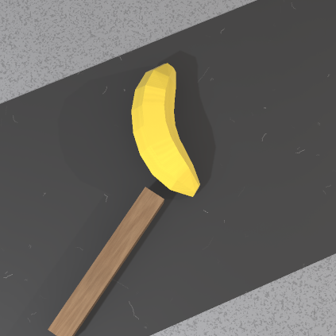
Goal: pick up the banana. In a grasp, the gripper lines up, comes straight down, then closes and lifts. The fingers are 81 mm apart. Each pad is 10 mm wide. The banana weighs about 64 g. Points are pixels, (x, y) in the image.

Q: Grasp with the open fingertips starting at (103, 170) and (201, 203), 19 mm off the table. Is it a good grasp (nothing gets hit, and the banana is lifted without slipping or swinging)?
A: No.
